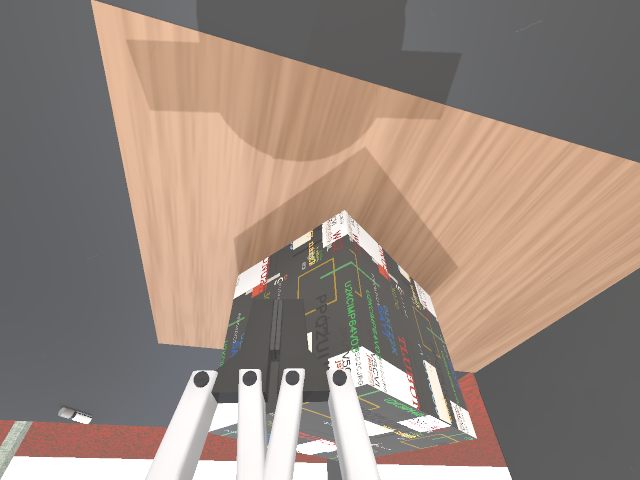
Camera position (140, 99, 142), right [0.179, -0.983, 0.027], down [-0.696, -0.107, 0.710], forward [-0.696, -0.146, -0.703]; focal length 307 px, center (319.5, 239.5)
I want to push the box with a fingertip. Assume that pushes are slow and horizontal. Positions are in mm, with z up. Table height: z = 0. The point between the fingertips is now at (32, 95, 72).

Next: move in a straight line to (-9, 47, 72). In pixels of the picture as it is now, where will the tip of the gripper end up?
(363, 355)

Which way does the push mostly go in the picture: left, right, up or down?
right

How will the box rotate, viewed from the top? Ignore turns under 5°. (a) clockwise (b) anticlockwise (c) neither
a
